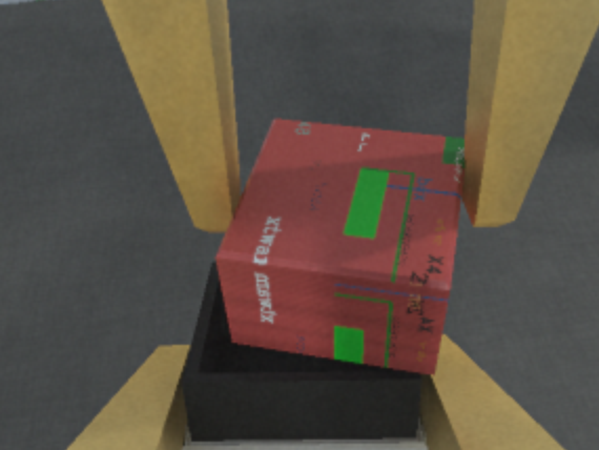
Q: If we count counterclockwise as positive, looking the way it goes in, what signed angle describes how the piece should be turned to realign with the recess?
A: 12°
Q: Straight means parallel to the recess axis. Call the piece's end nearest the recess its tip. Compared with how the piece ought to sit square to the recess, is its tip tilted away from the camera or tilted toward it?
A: Away from the camera
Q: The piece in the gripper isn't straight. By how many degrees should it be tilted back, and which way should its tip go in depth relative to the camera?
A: 16°, tip toward the camera
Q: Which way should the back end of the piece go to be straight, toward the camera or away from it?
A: Away from the camera, by 16°.
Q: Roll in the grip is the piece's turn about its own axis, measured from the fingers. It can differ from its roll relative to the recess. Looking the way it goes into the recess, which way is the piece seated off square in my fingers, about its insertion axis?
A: Clockwise
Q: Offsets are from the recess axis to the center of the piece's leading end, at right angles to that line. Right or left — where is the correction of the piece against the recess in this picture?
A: Left
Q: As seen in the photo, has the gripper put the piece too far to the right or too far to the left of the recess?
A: It has put it too far to the right.
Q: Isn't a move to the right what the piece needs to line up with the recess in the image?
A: No
